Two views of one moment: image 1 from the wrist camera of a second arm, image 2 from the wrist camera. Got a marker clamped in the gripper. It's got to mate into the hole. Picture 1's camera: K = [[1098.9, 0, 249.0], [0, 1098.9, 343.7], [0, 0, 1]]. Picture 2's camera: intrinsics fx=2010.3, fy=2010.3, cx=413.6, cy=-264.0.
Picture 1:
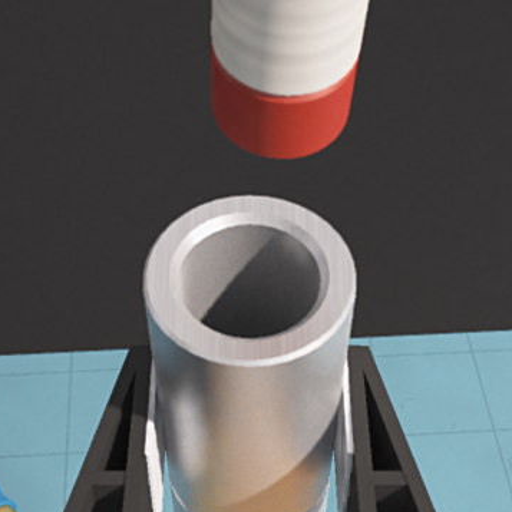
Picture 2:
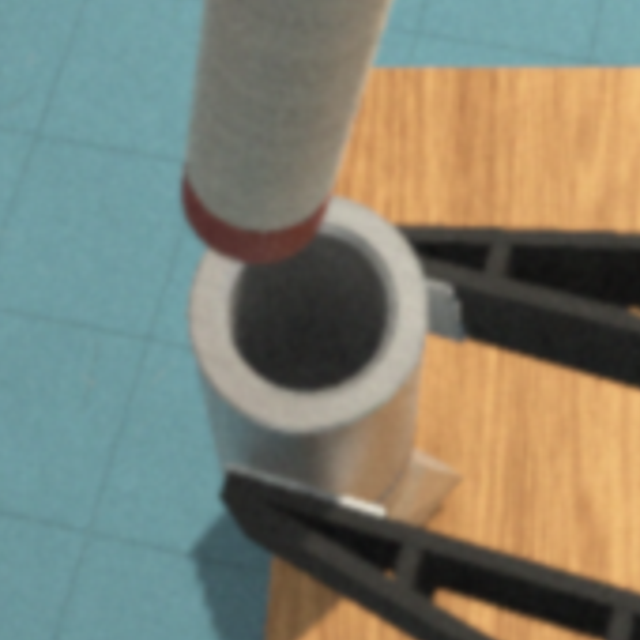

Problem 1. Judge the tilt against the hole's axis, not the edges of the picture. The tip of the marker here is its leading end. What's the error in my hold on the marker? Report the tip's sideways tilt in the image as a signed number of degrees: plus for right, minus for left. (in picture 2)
-6°
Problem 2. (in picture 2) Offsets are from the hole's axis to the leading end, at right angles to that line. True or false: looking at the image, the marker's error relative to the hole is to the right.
False
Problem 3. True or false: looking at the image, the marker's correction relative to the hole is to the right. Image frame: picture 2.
True
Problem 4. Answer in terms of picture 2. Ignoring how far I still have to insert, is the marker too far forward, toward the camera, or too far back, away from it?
It's too far back.
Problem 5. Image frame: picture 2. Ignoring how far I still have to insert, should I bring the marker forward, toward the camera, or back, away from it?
I should bring it forward.
